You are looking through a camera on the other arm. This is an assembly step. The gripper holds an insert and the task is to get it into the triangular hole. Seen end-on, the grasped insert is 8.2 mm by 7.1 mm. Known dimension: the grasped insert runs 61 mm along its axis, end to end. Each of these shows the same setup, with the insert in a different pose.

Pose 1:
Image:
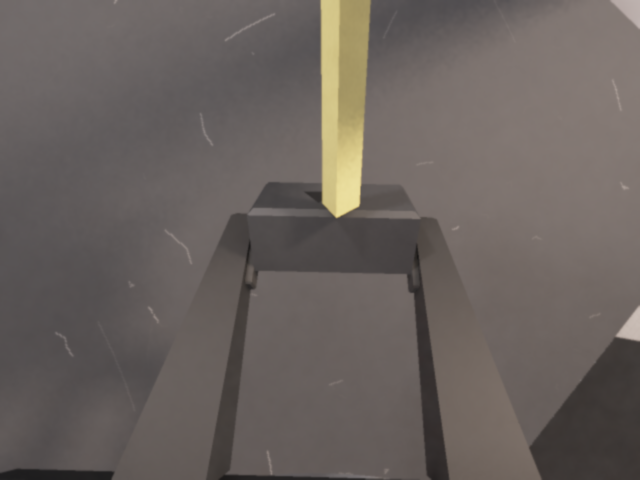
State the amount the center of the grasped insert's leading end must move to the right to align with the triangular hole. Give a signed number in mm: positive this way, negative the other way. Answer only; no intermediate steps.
-4.6
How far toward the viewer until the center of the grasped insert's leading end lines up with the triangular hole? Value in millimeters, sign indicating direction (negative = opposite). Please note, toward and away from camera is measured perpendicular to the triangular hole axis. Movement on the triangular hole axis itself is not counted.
-9.5
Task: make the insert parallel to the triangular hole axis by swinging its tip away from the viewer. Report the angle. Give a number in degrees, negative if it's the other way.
0
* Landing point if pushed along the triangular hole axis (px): (339, 211)
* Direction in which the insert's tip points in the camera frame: [-0.01, 0.87, 0.50]

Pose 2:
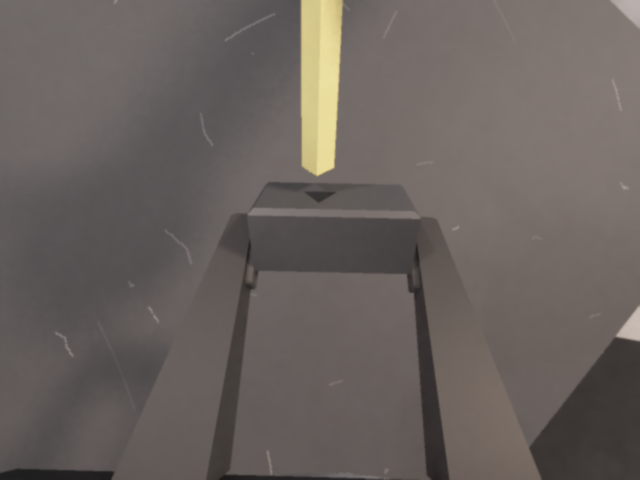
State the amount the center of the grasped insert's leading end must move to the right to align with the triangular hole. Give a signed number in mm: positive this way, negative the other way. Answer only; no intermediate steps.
0.5
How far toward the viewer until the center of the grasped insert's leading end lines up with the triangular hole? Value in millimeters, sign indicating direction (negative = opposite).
4.9
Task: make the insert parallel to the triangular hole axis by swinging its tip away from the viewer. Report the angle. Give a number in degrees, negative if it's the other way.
-1
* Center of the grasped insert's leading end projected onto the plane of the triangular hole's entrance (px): (317, 188)
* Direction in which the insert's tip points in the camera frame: [-0.05, 0.86, 0.51]

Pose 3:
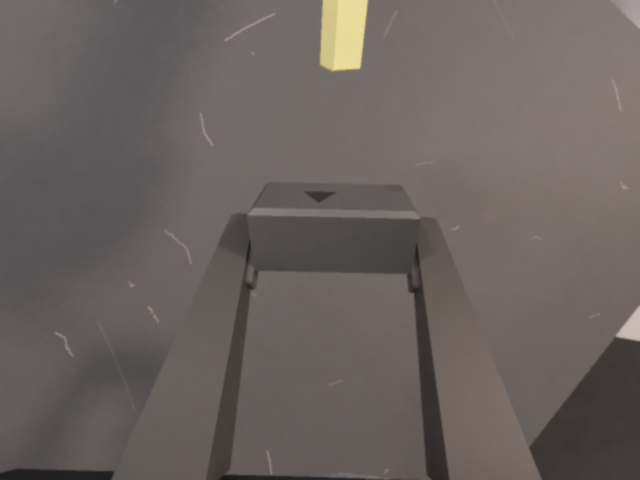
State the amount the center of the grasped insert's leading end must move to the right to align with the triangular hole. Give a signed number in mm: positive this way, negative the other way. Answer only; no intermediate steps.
-3.7
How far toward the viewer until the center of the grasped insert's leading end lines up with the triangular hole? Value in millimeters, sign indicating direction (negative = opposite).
-1.5
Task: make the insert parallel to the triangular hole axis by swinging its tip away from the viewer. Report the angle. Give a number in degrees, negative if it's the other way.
-6
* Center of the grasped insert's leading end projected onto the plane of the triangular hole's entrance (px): (334, 197)
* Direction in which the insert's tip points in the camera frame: [-0.07, 0.81, 0.58]

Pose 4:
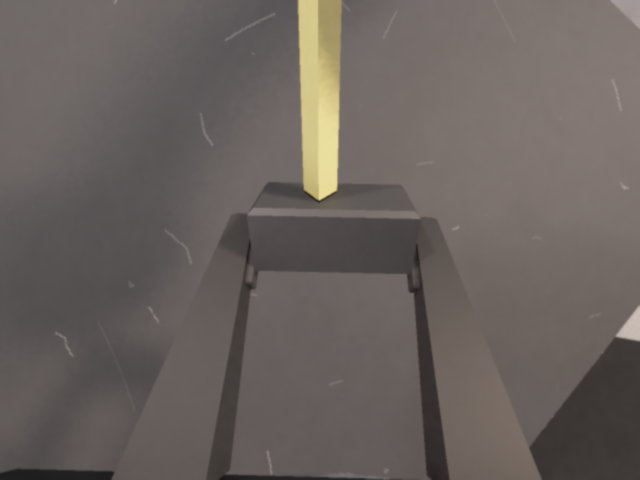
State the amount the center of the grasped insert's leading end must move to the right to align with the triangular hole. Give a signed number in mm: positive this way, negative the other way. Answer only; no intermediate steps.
0.0
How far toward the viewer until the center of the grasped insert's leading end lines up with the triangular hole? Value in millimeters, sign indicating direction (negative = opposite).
0.0
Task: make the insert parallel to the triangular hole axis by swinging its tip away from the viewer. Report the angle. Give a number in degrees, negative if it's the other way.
0
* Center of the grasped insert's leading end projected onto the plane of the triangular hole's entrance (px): (319, 195)
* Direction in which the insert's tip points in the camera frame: [-0.02, 0.87, 0.50]
